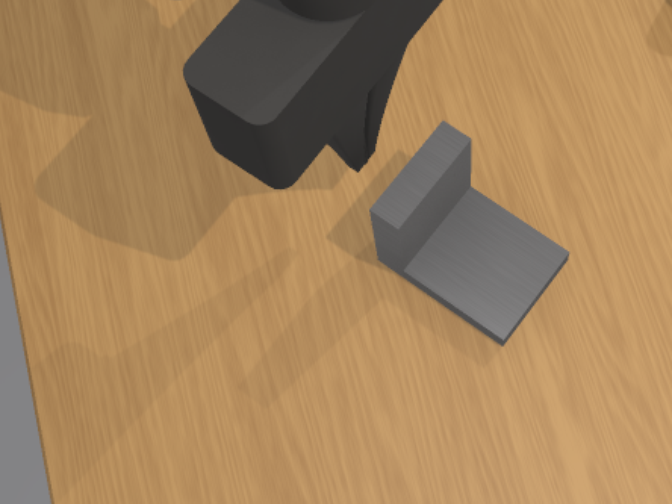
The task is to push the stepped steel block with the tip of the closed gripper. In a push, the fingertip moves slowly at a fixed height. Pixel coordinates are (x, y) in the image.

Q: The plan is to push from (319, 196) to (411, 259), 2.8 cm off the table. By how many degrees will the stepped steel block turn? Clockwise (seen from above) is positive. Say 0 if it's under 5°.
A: -28
